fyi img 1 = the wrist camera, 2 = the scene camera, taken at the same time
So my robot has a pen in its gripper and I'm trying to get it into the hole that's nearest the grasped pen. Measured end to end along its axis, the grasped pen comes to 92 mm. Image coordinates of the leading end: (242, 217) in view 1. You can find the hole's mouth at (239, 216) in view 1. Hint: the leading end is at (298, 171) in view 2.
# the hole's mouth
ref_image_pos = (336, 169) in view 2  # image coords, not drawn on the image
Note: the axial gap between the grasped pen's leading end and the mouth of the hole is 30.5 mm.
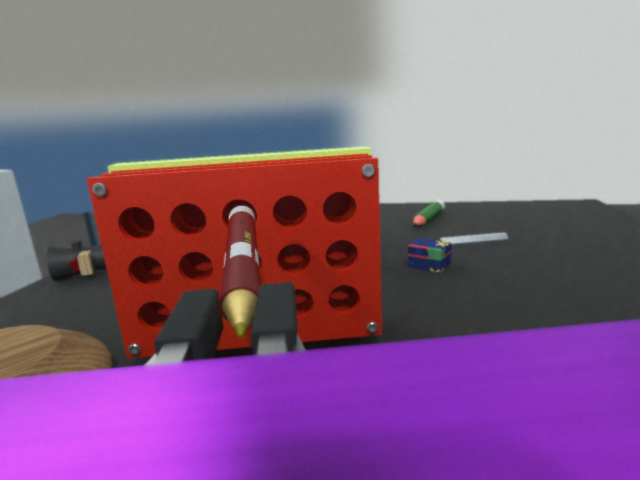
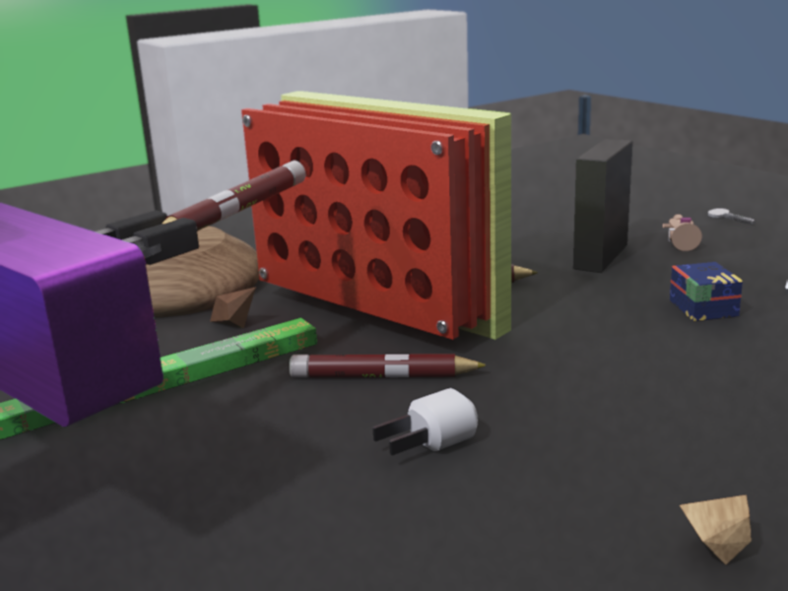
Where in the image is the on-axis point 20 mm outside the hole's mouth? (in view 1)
(234, 226)
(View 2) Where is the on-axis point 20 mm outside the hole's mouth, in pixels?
(307, 178)
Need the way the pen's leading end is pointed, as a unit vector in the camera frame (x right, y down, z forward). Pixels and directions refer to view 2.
[0.58, -0.39, 0.71]
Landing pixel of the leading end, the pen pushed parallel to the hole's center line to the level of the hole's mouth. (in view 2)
(343, 158)
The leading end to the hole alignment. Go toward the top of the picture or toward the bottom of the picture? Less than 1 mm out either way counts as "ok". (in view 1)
down
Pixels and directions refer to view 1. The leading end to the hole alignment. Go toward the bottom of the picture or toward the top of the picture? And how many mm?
6.6 mm down
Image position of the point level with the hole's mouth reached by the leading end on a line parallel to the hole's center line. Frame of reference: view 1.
(248, 203)
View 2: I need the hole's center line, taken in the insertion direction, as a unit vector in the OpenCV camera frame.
[0.66, -0.31, 0.69]
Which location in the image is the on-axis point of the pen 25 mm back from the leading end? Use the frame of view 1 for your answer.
(241, 236)
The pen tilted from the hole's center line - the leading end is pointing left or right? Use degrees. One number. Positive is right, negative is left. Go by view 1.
-5.7
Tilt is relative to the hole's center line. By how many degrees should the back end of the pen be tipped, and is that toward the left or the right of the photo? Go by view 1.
5.7°, toward the left.
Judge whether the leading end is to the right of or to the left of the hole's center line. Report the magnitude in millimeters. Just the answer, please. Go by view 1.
4.9 mm right
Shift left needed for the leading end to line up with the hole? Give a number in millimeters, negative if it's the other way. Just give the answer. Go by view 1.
4.9
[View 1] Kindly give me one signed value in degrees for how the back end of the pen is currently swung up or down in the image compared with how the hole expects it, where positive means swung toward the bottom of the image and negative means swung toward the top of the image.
+3.7°
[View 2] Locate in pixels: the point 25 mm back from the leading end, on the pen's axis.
(262, 187)
